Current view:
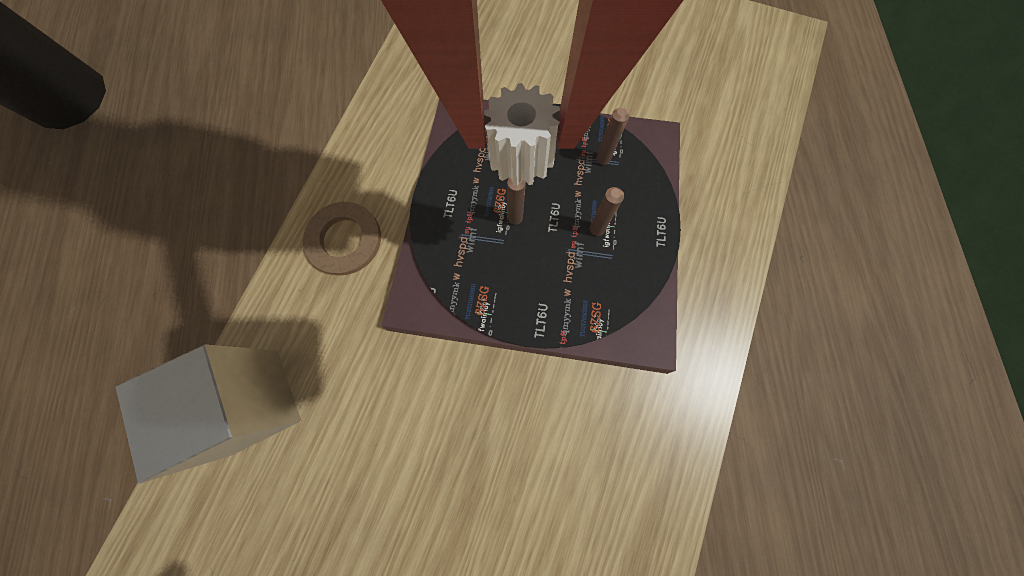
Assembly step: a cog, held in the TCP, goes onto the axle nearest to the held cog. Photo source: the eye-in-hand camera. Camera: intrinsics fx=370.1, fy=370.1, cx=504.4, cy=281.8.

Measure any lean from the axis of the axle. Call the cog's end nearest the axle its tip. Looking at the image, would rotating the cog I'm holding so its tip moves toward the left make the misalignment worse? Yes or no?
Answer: No
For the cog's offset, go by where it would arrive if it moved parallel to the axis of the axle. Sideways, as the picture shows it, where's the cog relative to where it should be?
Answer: Too far right
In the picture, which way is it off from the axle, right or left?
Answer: right
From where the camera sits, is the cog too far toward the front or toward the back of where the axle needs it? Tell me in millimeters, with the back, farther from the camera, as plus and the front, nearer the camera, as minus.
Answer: -14.6 mm
